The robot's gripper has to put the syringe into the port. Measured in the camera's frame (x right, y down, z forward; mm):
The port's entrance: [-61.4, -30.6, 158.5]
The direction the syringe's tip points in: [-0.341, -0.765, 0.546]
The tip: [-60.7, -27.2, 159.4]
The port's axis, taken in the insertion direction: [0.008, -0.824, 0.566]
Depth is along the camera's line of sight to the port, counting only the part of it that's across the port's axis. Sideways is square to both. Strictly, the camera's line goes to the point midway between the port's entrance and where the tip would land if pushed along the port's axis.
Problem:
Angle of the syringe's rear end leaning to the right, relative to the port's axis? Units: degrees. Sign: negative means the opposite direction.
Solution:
17
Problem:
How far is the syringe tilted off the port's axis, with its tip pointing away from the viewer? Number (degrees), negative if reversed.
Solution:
11
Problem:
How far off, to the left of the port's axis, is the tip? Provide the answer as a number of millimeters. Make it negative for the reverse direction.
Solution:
-1.9
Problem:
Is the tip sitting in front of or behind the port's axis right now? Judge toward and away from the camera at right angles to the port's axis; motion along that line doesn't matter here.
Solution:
behind
